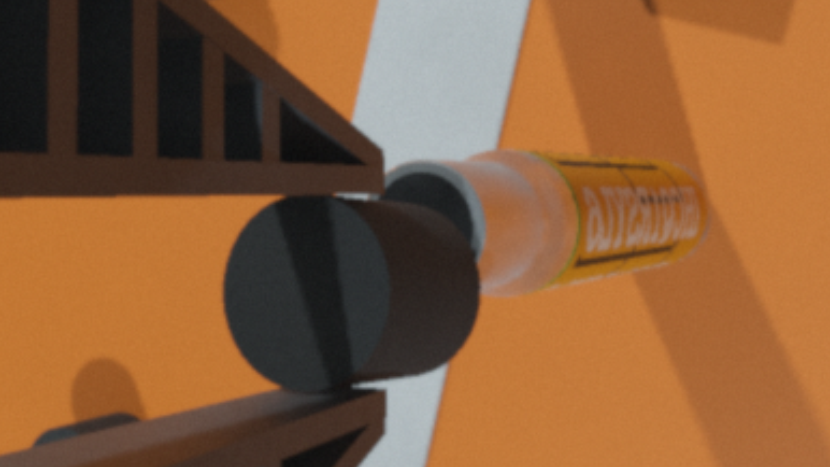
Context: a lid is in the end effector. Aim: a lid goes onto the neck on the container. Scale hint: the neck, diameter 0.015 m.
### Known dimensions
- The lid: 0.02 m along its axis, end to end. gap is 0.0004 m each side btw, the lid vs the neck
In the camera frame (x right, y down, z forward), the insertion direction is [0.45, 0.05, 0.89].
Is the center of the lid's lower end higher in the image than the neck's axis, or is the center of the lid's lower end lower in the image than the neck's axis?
lower

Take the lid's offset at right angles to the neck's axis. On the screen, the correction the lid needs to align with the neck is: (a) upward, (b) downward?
(a) upward

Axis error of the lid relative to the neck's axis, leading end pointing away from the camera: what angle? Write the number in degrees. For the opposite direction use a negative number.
-2

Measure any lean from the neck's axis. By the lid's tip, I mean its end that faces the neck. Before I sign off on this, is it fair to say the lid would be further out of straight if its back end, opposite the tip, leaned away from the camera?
Yes

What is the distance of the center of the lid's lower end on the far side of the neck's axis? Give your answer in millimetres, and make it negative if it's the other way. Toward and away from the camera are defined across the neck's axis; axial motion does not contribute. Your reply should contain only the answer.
+2.0

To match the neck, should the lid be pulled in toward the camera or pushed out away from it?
Pulled in

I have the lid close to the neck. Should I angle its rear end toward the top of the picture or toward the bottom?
Bottom
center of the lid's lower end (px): (403, 289)
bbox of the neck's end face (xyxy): [360, 159, 484, 297]
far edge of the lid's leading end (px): (330, 297)
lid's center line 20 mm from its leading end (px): (305, 291)
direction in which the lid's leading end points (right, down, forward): [0.48, 0.11, 0.87]
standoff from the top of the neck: 1.8 mm
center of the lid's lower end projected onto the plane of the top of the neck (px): (410, 288)
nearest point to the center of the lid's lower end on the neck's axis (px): (413, 228)
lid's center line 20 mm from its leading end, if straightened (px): (311, 304)
